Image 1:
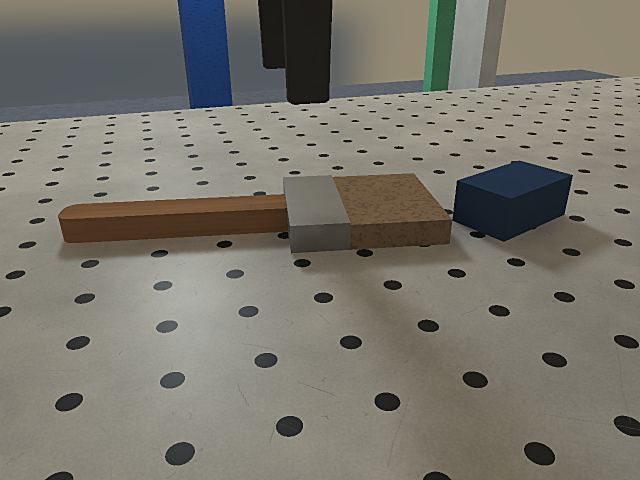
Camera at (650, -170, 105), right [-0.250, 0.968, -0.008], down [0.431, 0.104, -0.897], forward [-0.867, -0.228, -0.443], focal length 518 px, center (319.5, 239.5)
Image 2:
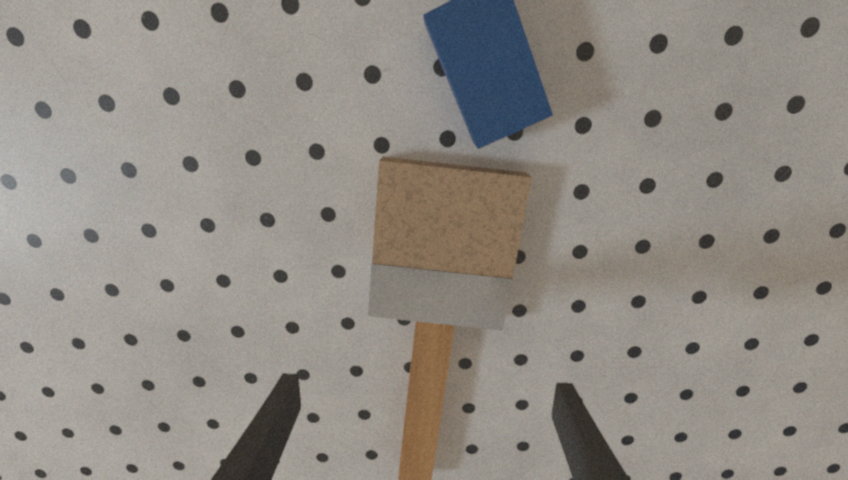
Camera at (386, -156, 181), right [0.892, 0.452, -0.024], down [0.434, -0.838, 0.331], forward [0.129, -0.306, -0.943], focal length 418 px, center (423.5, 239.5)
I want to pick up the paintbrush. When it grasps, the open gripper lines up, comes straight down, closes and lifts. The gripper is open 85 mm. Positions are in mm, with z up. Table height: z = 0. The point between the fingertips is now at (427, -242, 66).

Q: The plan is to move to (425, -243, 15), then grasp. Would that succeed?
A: No
